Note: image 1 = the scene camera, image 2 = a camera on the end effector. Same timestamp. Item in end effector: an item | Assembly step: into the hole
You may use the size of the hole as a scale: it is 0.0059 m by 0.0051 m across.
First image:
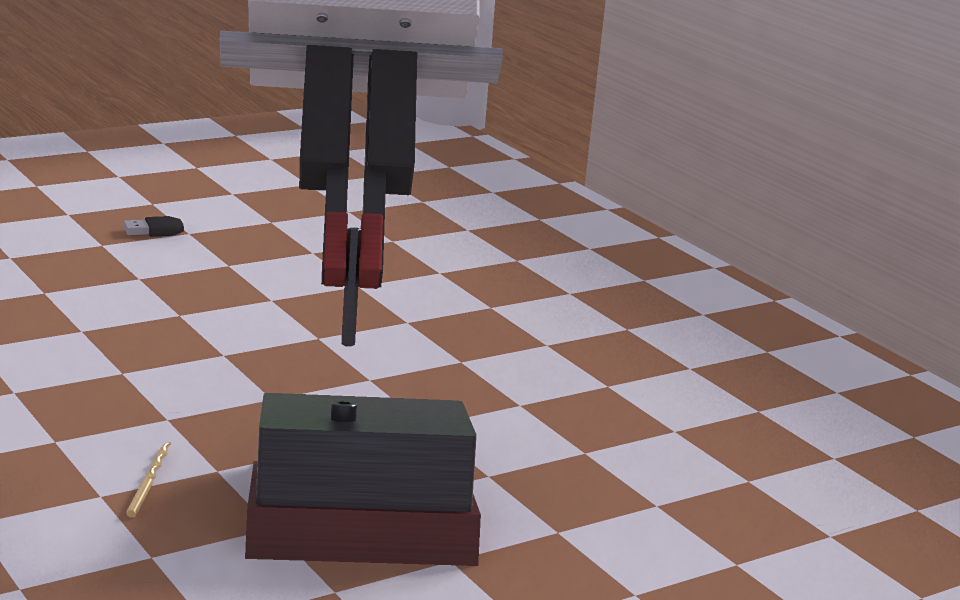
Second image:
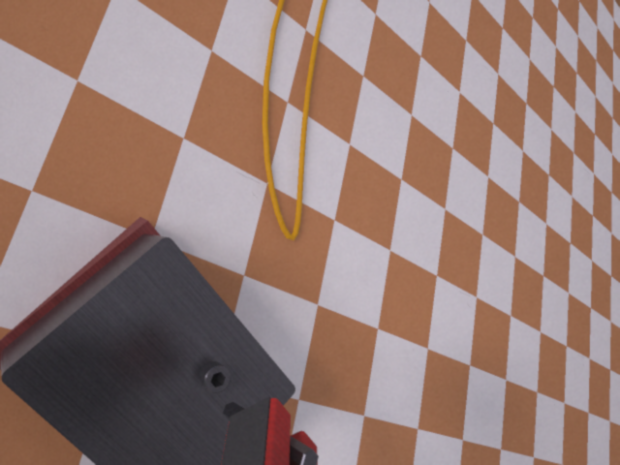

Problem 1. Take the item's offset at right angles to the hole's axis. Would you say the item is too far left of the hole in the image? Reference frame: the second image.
Yes
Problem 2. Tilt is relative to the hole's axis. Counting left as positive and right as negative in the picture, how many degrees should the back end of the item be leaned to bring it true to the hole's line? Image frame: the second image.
3.2°
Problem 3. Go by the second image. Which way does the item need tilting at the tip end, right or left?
Right
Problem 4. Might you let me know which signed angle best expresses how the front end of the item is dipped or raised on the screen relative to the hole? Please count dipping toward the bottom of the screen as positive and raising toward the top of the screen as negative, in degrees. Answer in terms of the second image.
+2.7°
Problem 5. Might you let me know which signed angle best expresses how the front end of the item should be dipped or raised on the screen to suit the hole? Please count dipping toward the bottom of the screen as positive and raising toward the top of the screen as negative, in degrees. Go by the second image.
-2.7°
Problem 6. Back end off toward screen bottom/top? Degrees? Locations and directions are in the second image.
Toward screen top, 2.7°
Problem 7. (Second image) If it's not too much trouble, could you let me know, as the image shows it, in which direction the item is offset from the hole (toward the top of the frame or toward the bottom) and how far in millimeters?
Toward the bottom of the frame, 2.9 mm
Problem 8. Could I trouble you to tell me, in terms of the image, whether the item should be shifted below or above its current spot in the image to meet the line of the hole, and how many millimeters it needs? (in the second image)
Above, 2.9 mm
